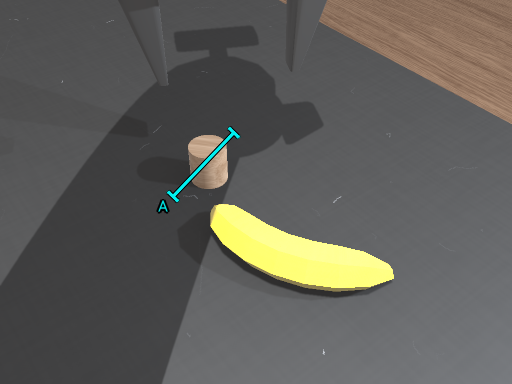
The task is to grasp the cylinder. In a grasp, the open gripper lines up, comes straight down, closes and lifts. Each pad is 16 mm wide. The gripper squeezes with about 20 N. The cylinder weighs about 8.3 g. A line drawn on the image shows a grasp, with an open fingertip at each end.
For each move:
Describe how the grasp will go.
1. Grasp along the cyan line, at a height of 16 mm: It's held firmly, and lifts cleanly.
